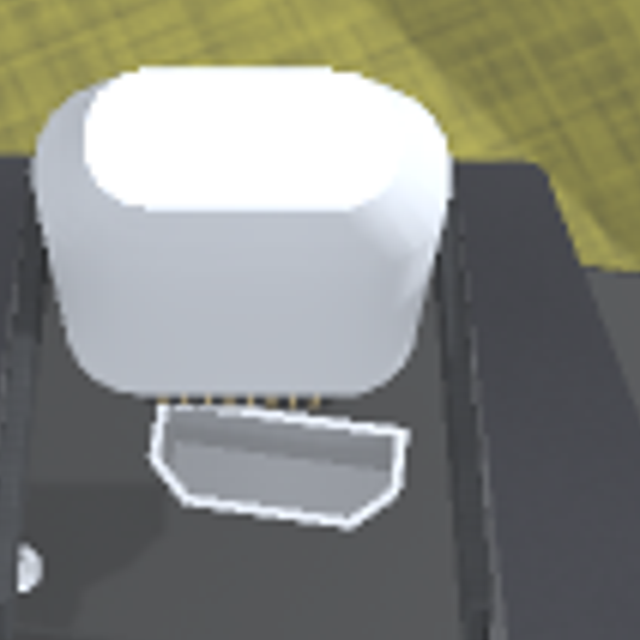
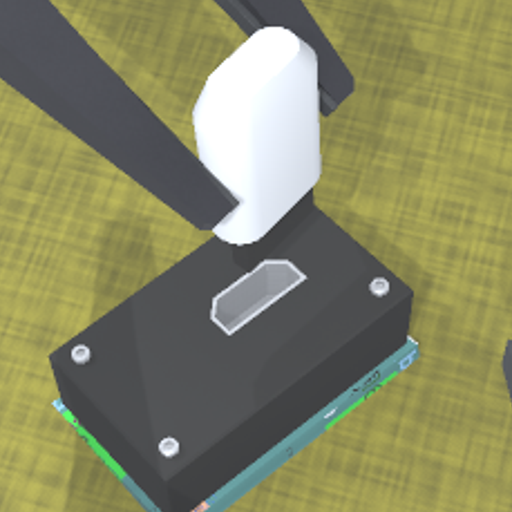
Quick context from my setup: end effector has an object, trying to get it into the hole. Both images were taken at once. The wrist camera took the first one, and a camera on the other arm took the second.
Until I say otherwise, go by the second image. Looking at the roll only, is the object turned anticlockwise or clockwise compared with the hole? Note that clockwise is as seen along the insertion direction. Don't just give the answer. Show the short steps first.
Across its tip, its midline runs from [236, 265] to [300, 201]
Matched to the hole, that would run from [231, 261] to [305, 205]
So it's rolled about 8° anticlockwise
So: Anticlockwise
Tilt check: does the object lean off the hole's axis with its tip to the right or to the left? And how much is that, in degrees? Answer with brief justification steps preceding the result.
Tip at [268, 233]
50 mm back along its center line: [253, 72]
If it were straight, that would be at [264, 69]
The difference has a component of 11.1 px to the left
At about 5.48 px/mm, that's 11.1 / 5.48 = 2.0 mm
Its tail end leans asin(2.0 / 50) = 2° that way, so its tip points to the right
So: 2° right
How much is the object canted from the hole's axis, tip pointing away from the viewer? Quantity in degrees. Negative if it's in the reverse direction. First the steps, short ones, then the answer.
If it were straight, the object would be seen about 37° from end-on
It's seen about 36° from end-on
Its tail end leans 37 - 36 = 1° toward the viewer, so its tip points away from the viewer
So: 1
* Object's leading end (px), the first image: [240, 363]
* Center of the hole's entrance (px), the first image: [275, 463]
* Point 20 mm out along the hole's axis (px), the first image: [270, 403]
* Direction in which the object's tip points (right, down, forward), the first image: [0.00, 0.30, 0.95]
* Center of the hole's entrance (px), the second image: [253, 292]
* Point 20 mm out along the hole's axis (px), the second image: [251, 241]
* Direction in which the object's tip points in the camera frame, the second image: [0.13, 0.47, 0.87]
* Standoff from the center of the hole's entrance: 22.6 mm
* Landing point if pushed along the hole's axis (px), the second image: [270, 292]
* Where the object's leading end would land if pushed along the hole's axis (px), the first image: [248, 434]
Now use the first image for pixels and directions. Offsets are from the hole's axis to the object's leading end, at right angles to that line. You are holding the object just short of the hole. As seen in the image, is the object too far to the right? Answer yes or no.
No
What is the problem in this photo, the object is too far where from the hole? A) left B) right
A
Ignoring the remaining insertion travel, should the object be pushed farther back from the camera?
No.
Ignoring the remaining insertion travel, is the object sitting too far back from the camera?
Yes.
